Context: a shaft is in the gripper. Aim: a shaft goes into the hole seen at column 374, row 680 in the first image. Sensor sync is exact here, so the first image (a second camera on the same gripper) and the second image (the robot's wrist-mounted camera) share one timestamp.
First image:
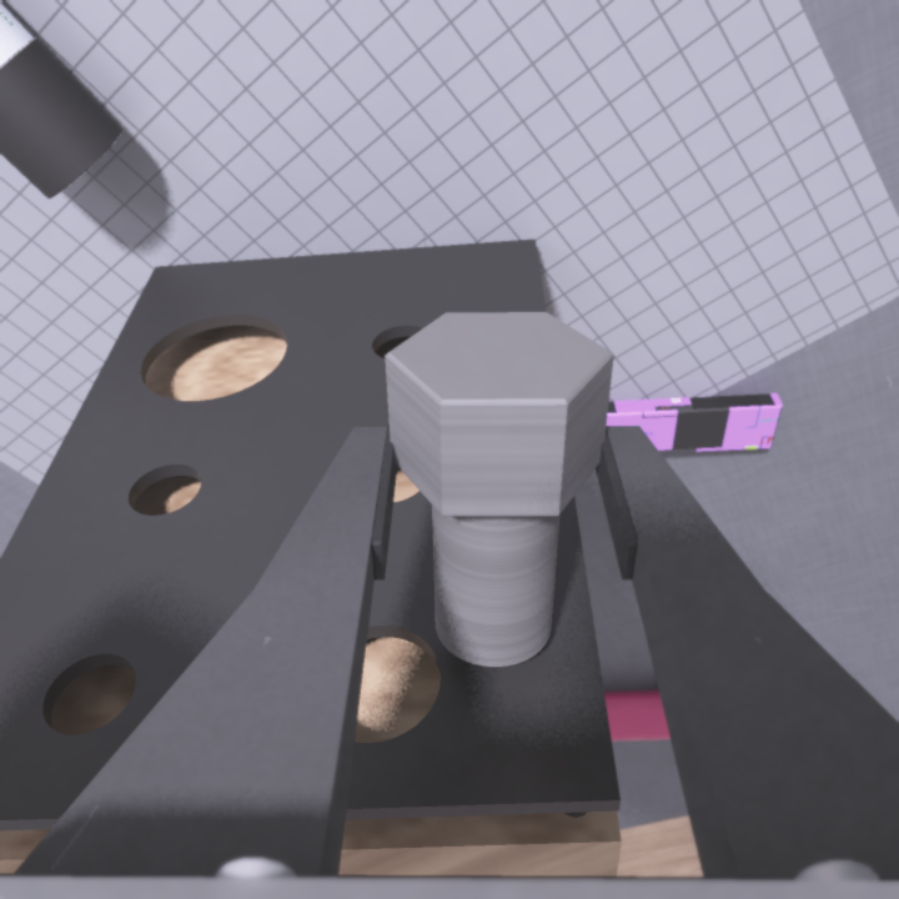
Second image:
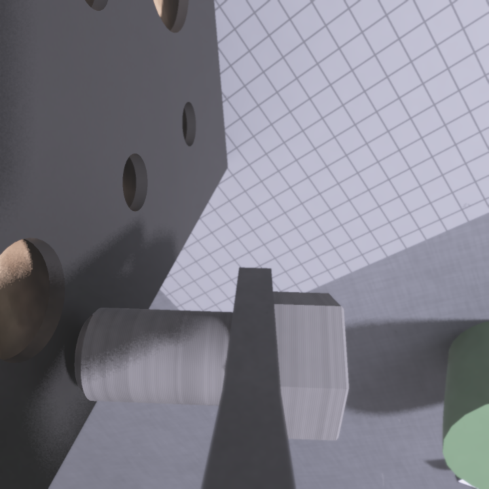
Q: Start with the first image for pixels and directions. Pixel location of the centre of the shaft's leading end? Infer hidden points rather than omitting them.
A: (492, 631)
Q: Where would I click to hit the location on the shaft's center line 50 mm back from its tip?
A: (499, 352)
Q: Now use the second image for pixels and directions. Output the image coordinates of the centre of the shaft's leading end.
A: (88, 352)
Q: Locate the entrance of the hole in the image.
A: (28, 299)
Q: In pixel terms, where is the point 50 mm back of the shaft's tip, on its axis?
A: (333, 361)
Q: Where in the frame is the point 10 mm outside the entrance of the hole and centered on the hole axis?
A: (81, 304)
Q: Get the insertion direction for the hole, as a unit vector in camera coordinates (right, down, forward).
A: [-0.98, -0.06, 0.19]
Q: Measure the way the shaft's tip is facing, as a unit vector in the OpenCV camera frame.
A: [-1.00, -0.03, 0.03]
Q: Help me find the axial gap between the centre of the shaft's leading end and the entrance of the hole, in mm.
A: 2.7 mm
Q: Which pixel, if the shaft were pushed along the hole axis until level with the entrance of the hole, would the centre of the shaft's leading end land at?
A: (76, 351)
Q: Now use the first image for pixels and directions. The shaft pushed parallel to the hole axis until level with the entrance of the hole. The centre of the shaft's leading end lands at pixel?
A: (493, 641)
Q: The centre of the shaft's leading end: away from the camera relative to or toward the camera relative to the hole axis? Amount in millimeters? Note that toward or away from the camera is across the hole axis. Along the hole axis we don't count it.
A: away, 3.3 mm
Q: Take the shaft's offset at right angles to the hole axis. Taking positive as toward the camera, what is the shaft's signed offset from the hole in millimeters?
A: -3.3 mm
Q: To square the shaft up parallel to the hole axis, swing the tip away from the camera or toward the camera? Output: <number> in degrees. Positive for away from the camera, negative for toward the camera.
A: 8
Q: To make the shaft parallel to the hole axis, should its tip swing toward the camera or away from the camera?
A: away
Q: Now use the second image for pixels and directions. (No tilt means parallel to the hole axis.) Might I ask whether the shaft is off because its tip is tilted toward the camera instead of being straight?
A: Yes
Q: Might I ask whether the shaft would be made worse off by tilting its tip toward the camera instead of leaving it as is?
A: Yes
